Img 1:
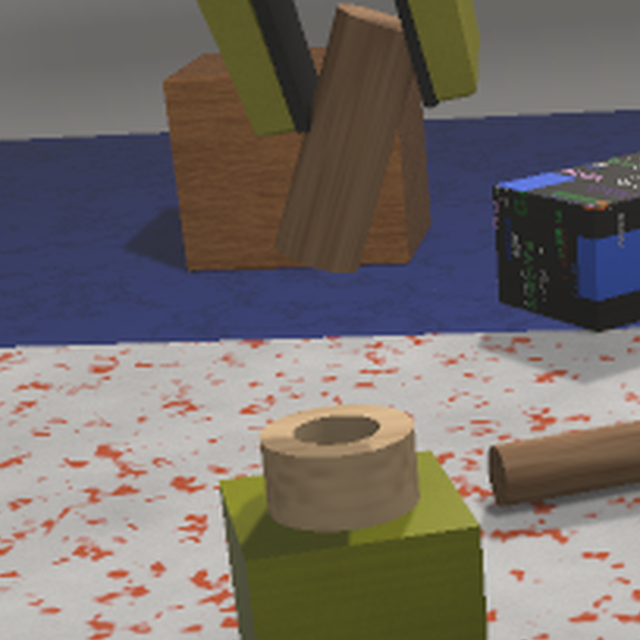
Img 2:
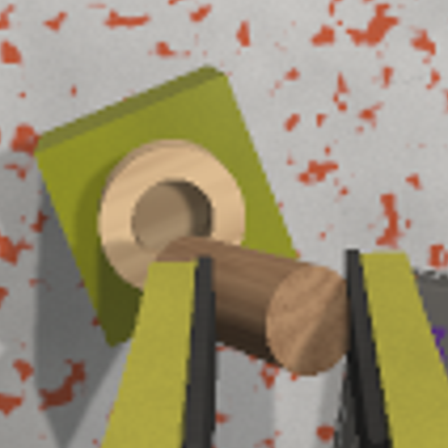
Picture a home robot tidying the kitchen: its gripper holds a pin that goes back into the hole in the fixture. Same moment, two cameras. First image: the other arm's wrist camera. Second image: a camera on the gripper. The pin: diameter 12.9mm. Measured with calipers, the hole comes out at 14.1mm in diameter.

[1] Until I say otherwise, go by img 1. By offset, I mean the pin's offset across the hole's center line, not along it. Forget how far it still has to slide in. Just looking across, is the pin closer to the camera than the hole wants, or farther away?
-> closer
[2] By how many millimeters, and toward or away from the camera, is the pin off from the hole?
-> 3.8 mm toward the camera.
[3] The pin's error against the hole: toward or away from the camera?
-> Toward
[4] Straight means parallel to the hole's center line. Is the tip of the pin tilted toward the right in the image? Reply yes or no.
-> no
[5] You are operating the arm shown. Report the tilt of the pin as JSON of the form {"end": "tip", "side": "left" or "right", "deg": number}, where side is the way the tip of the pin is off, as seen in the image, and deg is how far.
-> {"end": "tip", "side": "left", "deg": 20.8}
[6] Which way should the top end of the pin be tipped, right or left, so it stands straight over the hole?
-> It should be tipped left.
